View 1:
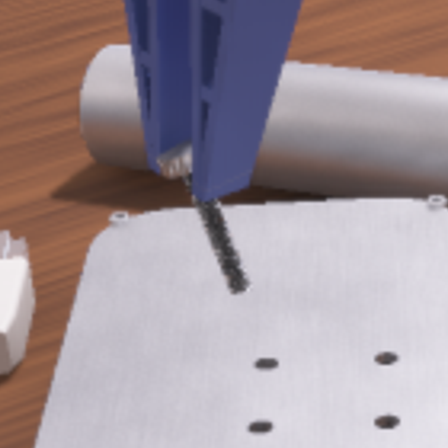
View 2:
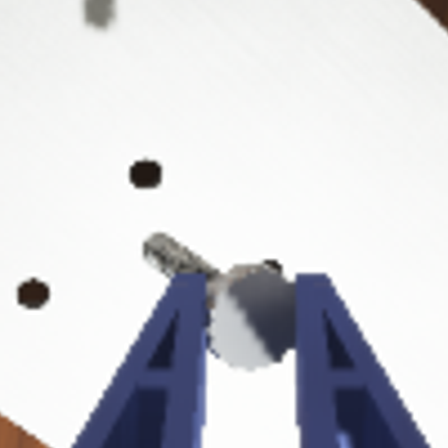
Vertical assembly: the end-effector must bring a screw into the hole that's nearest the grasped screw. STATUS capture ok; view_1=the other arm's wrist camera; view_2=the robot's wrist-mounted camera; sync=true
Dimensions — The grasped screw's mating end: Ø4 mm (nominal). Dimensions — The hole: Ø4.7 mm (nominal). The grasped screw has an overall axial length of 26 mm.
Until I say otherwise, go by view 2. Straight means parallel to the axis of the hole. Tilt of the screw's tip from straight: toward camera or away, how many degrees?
Away, 5°
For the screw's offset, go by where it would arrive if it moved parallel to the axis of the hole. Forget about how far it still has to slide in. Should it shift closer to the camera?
No
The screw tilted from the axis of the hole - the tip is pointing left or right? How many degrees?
18° left
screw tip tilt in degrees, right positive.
-18
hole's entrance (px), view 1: (260, 427)
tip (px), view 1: (241, 290)
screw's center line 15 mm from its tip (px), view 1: (208, 208)
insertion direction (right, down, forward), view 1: [0.08, 0.80, 0.60]
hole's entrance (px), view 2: (146, 174)
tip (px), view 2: (156, 248)
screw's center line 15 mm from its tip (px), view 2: (211, 288)
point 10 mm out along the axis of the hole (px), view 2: (151, 203)
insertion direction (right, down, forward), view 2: [-0.15, -0.33, 0.93]
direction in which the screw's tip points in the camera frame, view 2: [-0.42, -0.18, 0.89]
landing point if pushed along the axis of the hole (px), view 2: (140, 160)
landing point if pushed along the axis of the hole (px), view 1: (254, 433)
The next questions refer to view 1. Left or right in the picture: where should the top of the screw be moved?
Right
